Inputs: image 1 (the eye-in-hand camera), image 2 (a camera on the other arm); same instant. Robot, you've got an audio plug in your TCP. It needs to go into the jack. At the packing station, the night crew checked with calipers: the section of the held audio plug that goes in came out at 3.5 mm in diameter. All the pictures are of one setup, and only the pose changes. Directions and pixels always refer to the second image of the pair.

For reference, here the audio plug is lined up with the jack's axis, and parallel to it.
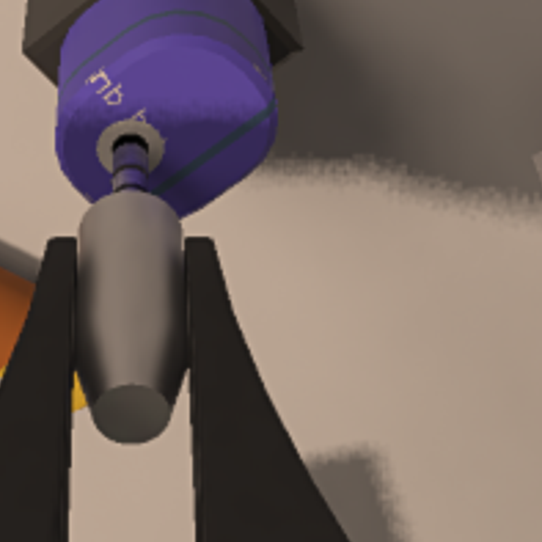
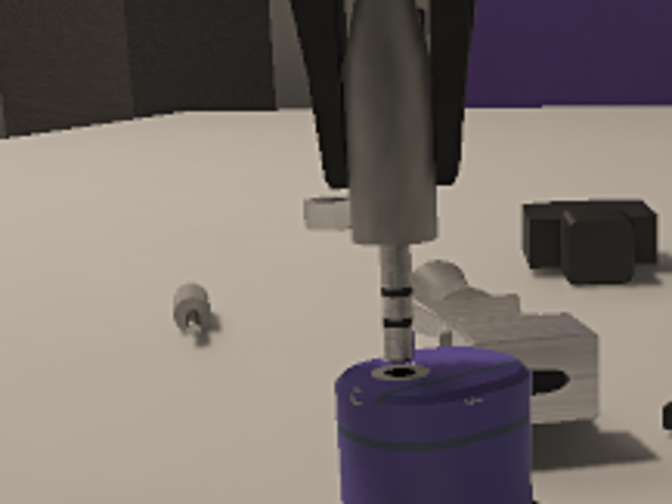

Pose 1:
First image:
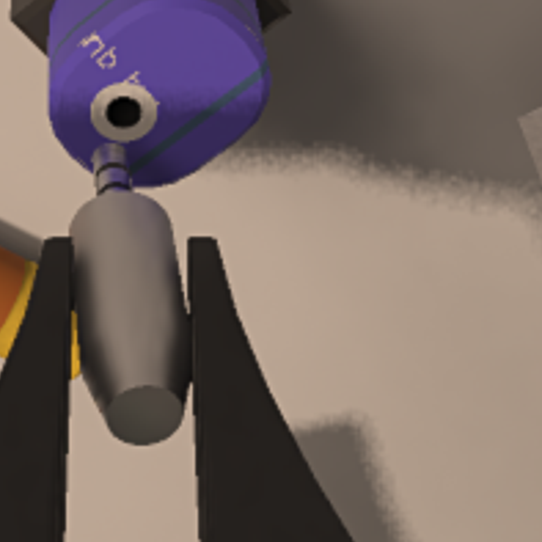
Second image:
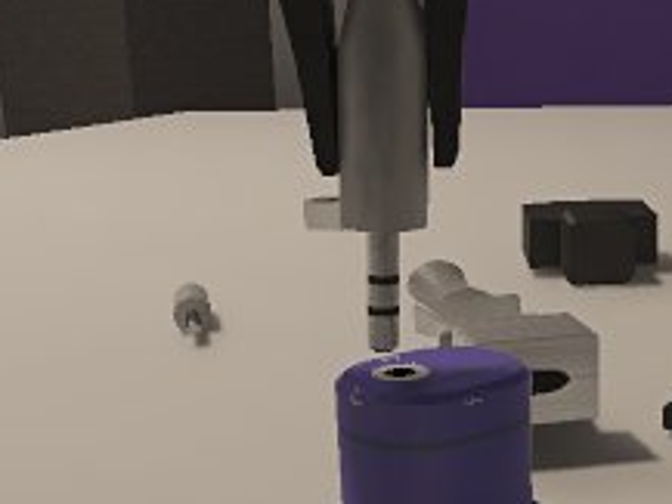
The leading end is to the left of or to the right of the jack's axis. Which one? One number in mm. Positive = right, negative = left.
-2

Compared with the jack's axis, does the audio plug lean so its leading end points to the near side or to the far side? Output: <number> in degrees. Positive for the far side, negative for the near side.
+1

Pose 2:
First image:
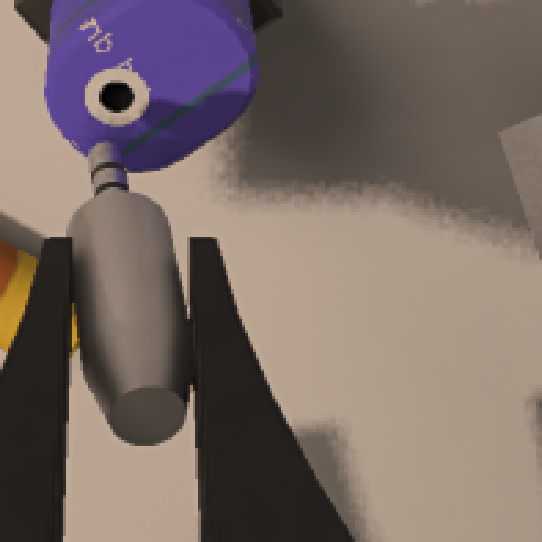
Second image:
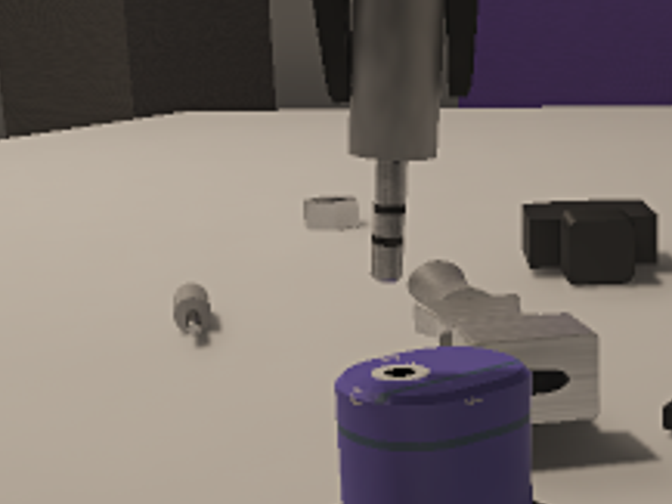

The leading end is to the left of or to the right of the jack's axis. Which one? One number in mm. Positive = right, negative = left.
-1

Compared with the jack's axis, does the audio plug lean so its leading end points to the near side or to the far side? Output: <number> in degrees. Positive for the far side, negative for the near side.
+3

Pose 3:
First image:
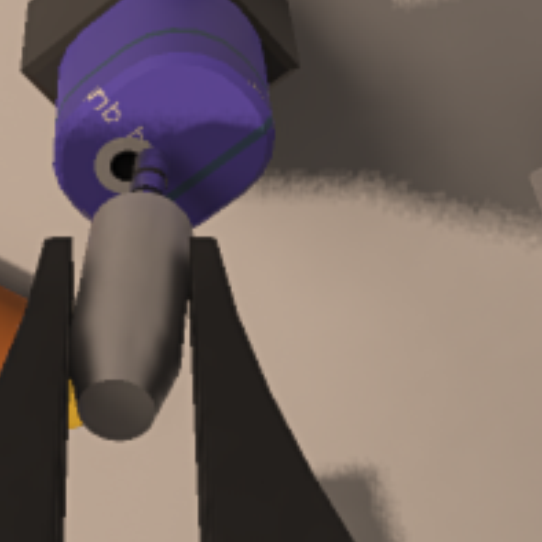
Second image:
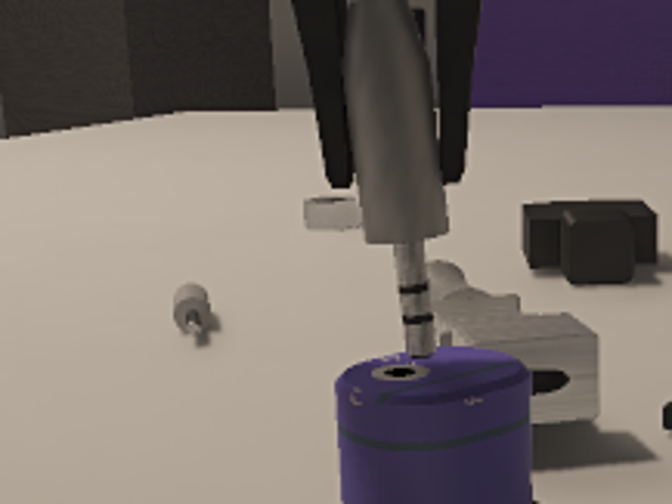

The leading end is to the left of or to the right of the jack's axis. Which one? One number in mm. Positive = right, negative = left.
+3

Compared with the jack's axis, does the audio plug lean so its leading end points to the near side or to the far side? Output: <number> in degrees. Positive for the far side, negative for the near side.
-1

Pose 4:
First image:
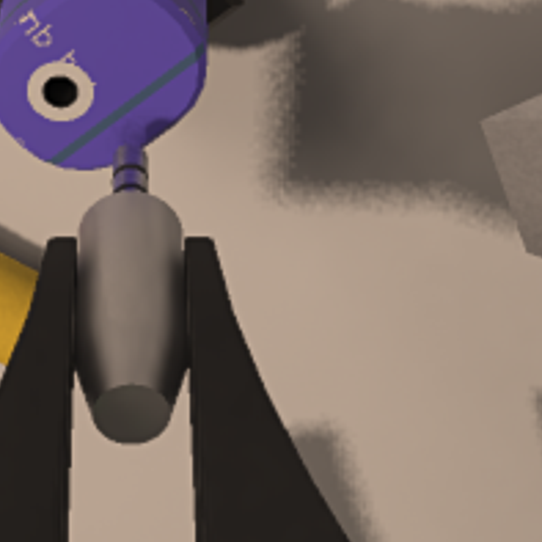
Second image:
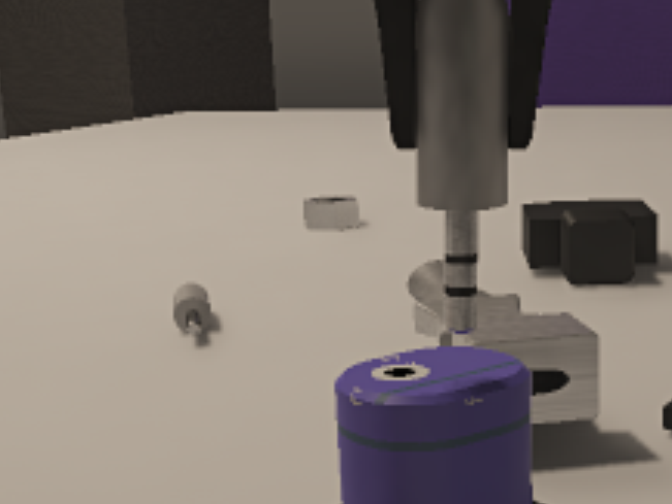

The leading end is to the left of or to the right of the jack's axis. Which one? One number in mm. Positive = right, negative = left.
+7

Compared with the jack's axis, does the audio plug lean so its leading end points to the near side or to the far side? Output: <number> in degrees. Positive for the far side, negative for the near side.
+2

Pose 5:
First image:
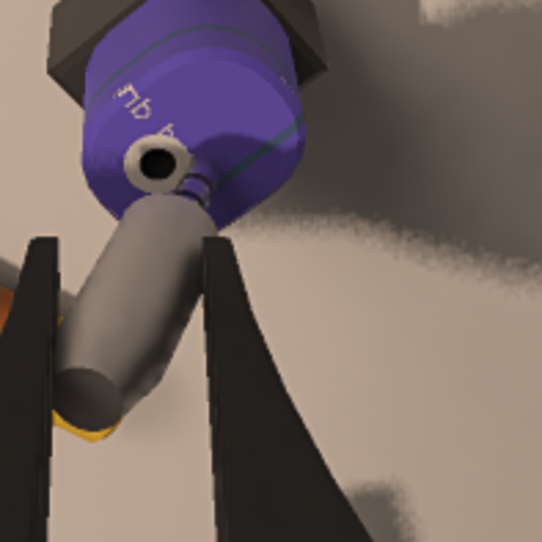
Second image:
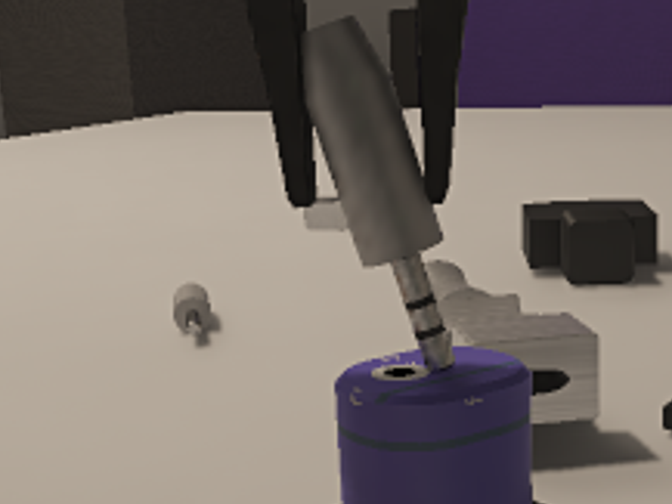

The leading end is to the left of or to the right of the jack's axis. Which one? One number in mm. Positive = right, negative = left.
+5

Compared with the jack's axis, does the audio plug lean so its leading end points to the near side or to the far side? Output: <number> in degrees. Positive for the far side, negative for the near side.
-2
